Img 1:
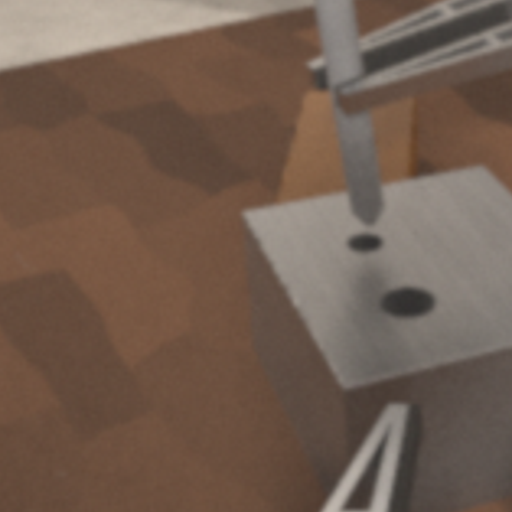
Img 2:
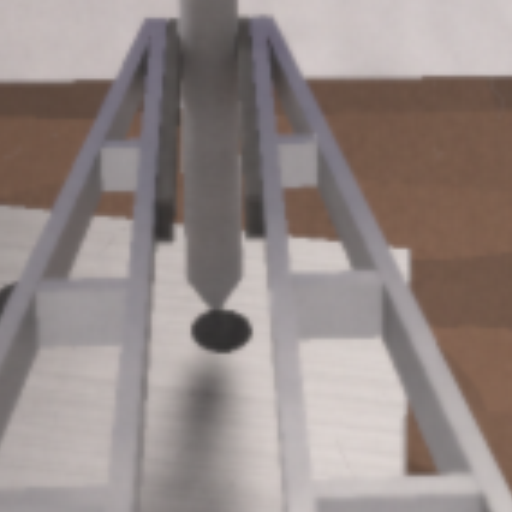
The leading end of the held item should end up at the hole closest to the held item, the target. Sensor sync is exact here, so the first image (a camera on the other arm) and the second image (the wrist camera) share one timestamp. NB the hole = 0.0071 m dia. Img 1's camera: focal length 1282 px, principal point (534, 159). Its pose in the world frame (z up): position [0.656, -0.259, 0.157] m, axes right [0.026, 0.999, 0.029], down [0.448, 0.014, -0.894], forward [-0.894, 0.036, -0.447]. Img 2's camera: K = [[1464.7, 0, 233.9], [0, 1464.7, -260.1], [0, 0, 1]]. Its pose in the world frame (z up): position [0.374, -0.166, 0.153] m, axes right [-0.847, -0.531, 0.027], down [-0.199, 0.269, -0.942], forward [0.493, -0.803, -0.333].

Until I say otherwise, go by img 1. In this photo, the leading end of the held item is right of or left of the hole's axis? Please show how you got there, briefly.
Tip at (370, 224), hole at (365, 242)
Gap along the axis ≈ 4.2 mm
Pushed straight in, it lands at (371, 243)
Its miss has a component of 6.0 px right
Scale that way ≈ 5.31 px/mm
Offset = 6.0 / 5.31 = 1.1 mm
=> right
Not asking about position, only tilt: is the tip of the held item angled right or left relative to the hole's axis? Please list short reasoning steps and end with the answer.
Tip at (370, 224)
30 mm back along its center line: (347, 86)
If it were straight, that would be at (365, 77)
The difference has a component of 18.2 px left
At about 5.71 px/mm, that's 18.2 / 5.71 = 3.2 mm
Its back end leans asin(3.2 / 30) = 6° that way, so its tip points right
=> right
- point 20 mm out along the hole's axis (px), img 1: (361, 148)
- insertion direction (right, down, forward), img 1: [-0.03, 0.89, 0.45]
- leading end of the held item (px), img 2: (215, 305)
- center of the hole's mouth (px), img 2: (221, 330)
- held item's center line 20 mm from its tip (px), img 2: (211, 141)
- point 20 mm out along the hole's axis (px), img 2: (225, 183)
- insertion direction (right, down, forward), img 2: [-0.03, 0.94, 0.33]
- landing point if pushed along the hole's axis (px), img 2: (214, 335)
